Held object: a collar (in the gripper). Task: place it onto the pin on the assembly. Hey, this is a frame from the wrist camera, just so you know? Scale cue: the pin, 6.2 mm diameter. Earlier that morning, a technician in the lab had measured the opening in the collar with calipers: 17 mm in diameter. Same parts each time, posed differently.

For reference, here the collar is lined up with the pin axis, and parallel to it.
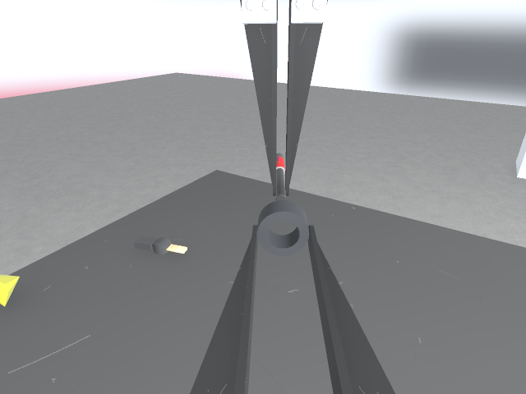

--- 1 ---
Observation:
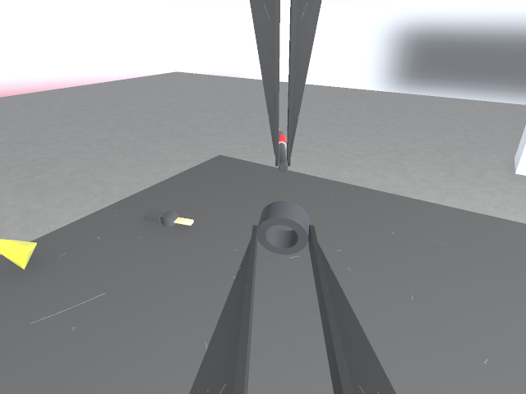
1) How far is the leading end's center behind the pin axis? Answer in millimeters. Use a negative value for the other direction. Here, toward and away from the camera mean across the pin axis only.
10.6
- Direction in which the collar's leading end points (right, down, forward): [0.17, -0.62, 0.76]
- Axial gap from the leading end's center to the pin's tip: 52.4 mm

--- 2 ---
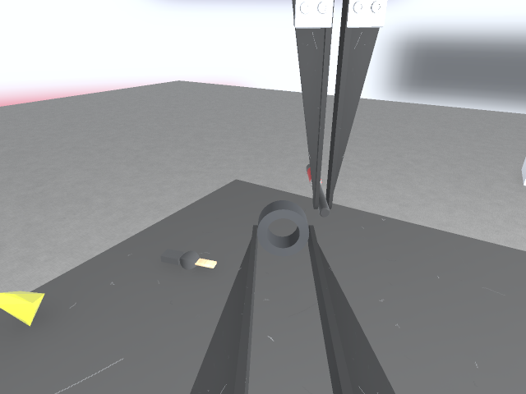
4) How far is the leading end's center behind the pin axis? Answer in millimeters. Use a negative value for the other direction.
-6.3
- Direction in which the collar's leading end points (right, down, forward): [0.03, -0.34, 0.94]
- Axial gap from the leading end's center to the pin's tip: 14.8 mm

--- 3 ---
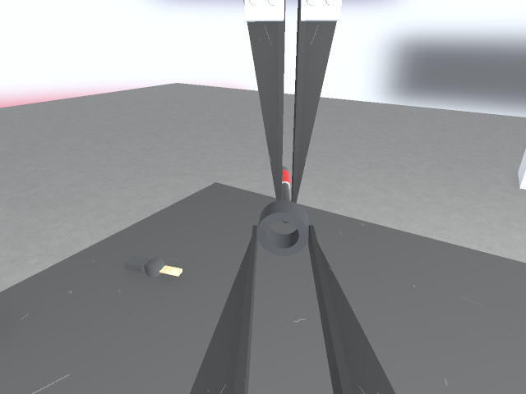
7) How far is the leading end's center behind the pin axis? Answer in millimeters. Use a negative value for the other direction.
0.0
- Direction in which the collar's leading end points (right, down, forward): [0.11, -0.46, 0.88]
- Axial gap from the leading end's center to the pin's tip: 2.3 mm
